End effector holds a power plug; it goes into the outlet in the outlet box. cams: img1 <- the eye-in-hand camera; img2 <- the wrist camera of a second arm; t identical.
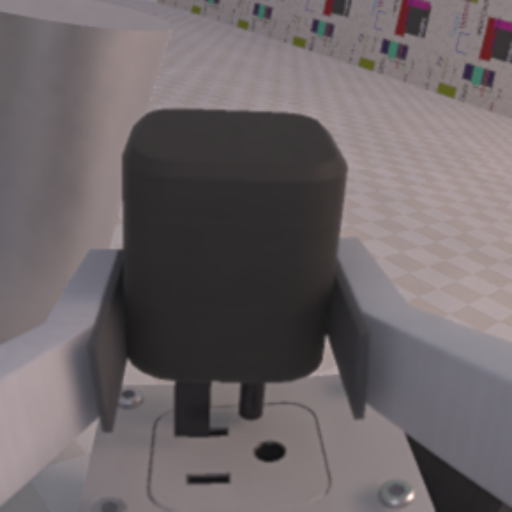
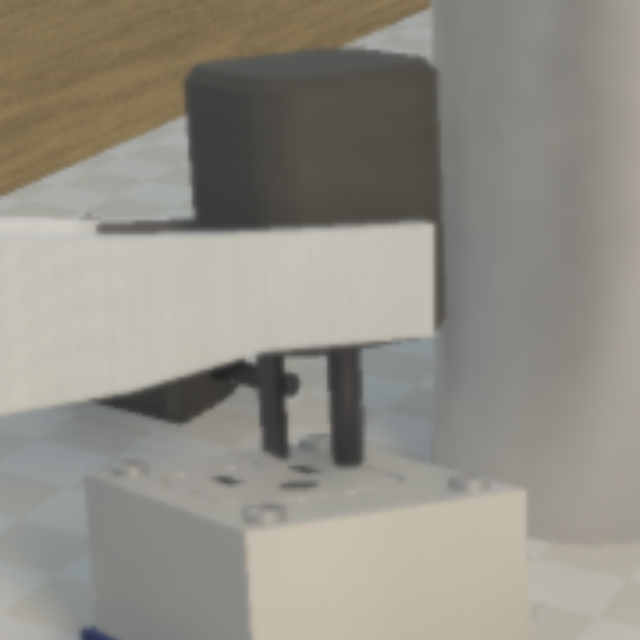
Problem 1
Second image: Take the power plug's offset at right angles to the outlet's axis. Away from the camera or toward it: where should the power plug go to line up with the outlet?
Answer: Toward it
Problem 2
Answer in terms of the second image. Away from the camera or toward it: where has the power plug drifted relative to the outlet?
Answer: Away from it
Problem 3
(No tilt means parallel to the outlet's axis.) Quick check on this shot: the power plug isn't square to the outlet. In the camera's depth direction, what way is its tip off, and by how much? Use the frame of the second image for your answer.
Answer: Away from the camera, 6°
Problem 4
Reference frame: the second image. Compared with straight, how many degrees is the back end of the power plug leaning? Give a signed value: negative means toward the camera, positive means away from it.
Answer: -6°
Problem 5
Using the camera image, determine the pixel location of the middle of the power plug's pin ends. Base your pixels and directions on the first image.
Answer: (219, 413)
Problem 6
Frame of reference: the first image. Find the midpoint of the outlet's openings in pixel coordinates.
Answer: (237, 453)
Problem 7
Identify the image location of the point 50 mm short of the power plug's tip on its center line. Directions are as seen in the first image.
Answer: (232, 173)
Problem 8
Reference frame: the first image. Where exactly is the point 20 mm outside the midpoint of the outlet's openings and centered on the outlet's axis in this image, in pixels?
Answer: (232, 367)
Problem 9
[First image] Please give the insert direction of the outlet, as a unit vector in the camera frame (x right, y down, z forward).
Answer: [0.04, 0.98, 0.20]
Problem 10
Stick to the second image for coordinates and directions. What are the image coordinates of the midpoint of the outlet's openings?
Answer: (280, 479)
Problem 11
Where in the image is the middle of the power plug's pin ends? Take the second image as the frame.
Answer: (329, 456)
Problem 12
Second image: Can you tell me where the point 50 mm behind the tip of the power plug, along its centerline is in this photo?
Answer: (310, 110)
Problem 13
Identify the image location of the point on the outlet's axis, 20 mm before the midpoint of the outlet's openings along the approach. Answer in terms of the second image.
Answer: (273, 341)
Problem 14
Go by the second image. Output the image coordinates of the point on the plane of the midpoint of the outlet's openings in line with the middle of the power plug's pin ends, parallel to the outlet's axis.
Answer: (330, 468)
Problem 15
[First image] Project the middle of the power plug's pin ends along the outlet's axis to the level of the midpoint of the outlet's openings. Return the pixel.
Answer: (219, 421)
